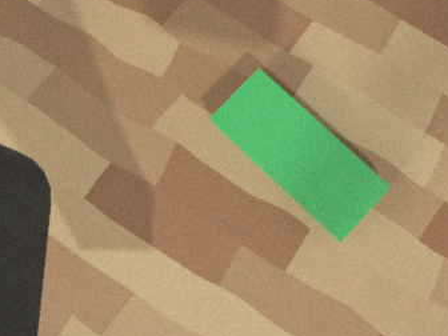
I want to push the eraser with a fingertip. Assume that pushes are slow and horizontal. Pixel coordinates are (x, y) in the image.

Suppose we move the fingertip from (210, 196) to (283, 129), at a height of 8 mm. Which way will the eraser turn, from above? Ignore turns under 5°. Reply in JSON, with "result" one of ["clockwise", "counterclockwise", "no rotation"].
{"result": "clockwise"}
